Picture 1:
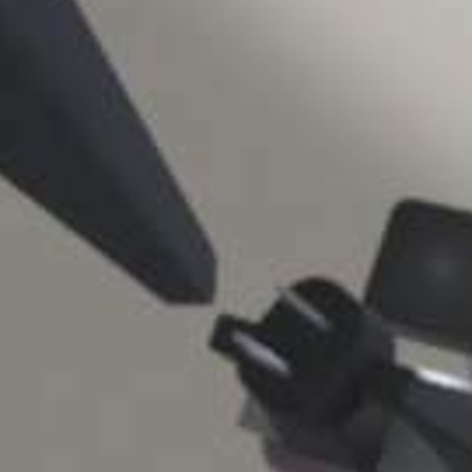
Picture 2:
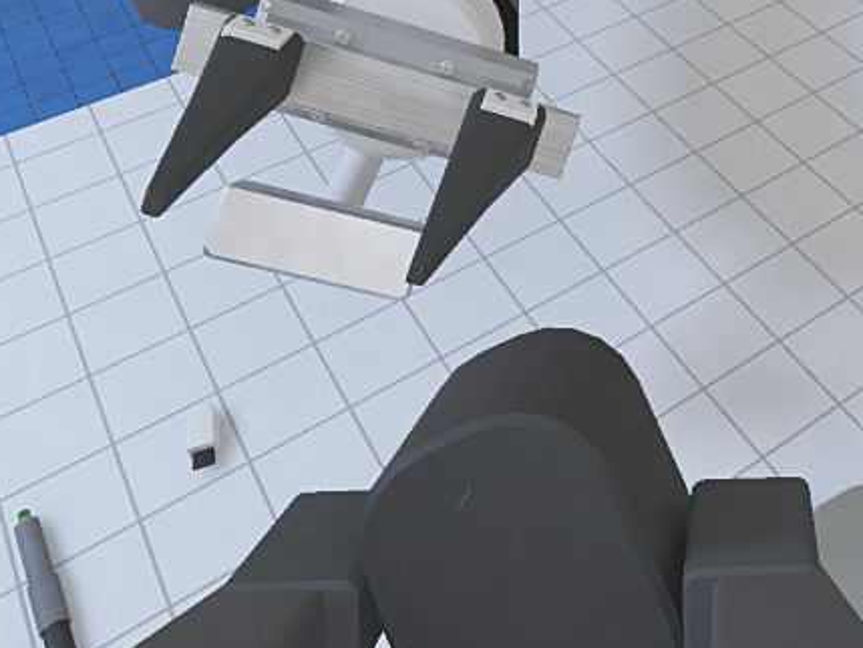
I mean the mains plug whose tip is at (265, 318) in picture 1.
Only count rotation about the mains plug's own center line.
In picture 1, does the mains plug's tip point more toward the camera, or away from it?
Toward
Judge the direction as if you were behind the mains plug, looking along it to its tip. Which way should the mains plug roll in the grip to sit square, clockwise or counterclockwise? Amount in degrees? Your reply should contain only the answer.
23° clockwise
